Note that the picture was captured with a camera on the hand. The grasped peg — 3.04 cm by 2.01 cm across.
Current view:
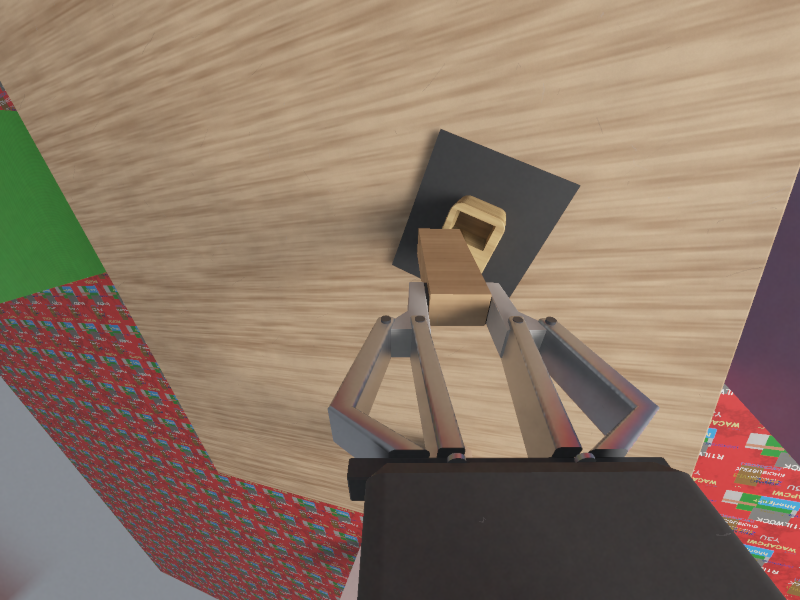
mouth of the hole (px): (470, 230)
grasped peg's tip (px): (437, 241)
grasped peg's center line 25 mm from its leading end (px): (442, 256)
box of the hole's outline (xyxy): [446, 209, 495, 251]
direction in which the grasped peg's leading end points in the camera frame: [-0.02, -0.56, 0.83]
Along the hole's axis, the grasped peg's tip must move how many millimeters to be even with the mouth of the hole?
Can't tell exactly when looking along the axis: probably 0 to 19 mm. A side view would settle it.
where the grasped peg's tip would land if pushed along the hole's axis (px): (441, 237)
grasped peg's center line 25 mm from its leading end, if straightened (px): (430, 250)
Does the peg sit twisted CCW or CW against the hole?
It sits twisted 17° CCW.
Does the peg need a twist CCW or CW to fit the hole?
It needs a 17° twist CW.
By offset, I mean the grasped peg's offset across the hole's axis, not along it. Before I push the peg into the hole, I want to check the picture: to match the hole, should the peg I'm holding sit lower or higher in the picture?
higher
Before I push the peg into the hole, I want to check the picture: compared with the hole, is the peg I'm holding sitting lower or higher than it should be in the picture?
lower
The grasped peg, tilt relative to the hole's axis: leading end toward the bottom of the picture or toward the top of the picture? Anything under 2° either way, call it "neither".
up
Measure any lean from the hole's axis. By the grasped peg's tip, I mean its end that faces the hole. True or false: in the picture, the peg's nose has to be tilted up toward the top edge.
False
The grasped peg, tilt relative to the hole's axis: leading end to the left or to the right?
left
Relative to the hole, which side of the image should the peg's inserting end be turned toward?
Right
